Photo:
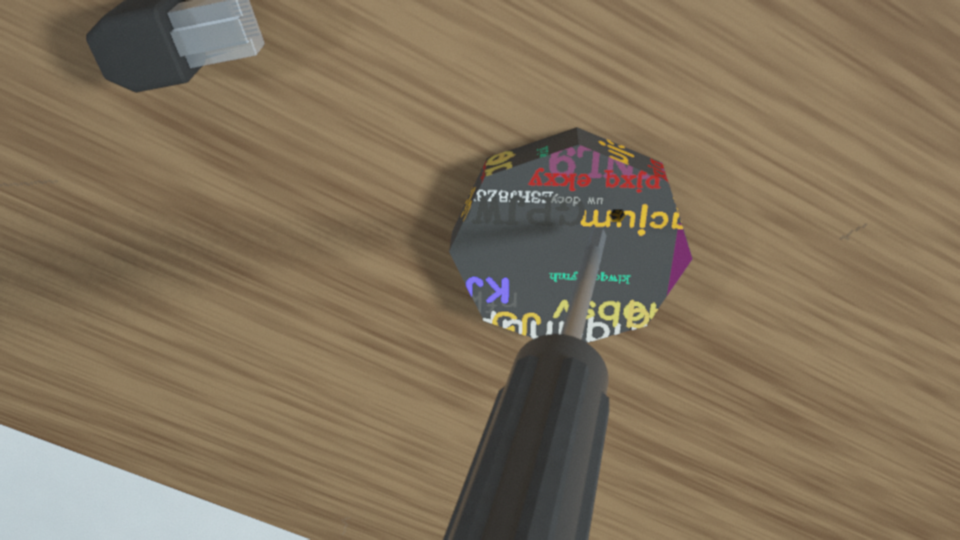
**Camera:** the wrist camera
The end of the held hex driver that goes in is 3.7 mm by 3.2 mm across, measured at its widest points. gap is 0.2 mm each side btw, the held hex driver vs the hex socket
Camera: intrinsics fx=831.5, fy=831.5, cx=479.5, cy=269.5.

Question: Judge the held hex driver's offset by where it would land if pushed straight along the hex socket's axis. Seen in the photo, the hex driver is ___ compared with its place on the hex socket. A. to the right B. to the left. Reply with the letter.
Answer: B
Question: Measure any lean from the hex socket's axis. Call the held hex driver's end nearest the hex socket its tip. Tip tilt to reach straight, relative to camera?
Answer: 10° toward the camera.
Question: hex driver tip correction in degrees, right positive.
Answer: -9
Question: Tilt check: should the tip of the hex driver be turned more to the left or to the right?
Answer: left
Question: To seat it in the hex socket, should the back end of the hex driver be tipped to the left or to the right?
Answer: right
